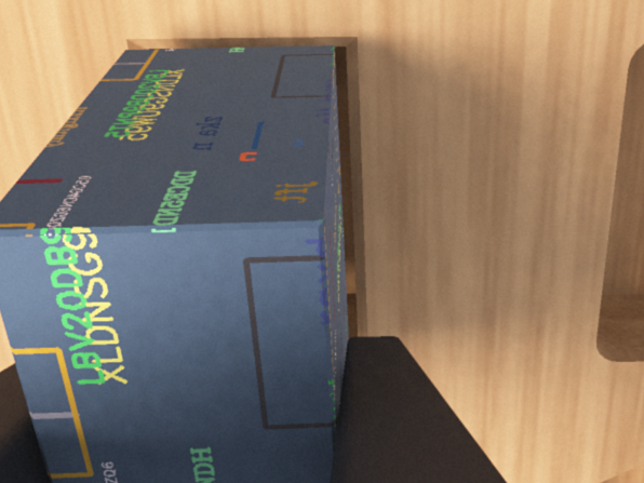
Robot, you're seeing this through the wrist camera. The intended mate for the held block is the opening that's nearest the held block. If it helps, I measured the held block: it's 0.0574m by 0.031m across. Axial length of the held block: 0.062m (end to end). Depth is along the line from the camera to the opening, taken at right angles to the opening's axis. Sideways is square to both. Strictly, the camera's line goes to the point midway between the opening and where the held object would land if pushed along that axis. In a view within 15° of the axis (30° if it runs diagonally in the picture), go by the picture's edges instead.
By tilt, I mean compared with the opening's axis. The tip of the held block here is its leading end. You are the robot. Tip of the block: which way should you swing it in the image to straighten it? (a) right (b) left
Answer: a

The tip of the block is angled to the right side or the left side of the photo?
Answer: It is angled to the left side.

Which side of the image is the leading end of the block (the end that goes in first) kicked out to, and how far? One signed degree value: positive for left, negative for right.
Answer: 3°

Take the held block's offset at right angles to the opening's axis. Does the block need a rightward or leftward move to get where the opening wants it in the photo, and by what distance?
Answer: Rightward, 2 mm

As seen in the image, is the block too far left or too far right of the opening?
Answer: Too far left

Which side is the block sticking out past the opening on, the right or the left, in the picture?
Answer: left

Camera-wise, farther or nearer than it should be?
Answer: Nearer

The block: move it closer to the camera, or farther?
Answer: Farther

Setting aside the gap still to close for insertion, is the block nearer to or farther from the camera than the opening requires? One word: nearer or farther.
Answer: nearer
